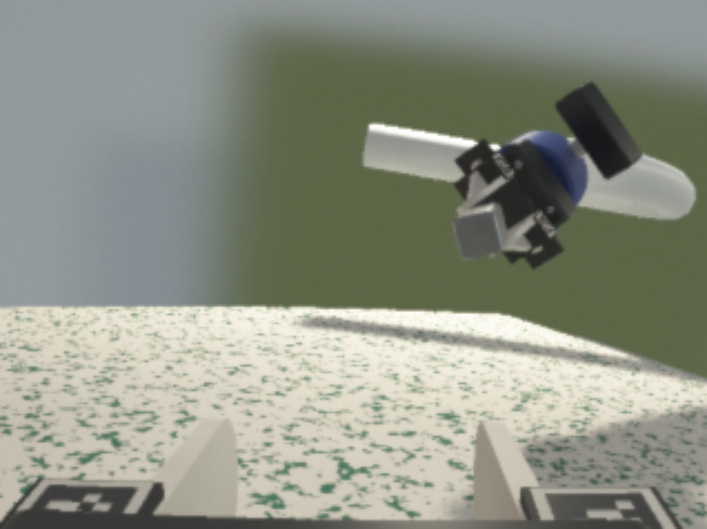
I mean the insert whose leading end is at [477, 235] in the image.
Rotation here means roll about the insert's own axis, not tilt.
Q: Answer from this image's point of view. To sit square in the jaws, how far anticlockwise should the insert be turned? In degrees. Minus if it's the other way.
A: 23

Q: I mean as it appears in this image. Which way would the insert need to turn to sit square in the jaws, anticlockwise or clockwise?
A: Anticlockwise

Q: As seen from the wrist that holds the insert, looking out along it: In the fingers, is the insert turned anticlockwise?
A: Yes

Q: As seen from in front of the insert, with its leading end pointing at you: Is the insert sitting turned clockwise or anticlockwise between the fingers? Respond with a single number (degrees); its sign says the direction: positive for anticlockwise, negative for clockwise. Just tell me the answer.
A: -23
